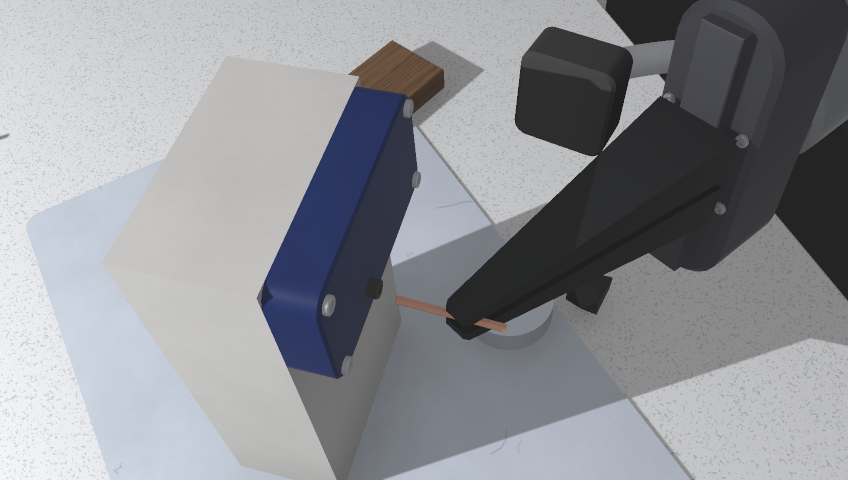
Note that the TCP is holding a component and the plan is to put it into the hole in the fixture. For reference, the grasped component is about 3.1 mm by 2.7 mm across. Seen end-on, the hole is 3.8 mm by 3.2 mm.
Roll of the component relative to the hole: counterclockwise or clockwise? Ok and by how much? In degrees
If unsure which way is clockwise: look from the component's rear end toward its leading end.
Can't tell exactly from this view: probably between 39 degrees clockwise and 9 degrees counterclockwise. I'd look again from closer, or from another side.
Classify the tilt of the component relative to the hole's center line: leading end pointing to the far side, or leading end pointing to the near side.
Near side
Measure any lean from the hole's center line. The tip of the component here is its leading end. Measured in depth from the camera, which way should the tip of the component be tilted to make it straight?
Away from the camera
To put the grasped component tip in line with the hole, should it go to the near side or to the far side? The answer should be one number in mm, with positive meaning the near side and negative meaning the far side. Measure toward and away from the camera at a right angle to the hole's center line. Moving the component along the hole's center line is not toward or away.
2
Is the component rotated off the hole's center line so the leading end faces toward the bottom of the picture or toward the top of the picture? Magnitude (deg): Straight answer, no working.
Up, 3 degrees
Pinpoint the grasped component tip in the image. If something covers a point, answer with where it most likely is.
[395, 299]
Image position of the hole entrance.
[380, 289]
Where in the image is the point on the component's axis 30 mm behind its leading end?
[485, 323]
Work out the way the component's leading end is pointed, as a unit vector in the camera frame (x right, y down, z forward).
[-0.96, -0.25, 0.12]
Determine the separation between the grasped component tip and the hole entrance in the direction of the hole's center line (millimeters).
5 mm
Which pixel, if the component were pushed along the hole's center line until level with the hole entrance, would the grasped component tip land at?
[380, 295]
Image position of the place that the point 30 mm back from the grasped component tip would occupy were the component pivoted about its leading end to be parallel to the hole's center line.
[485, 318]
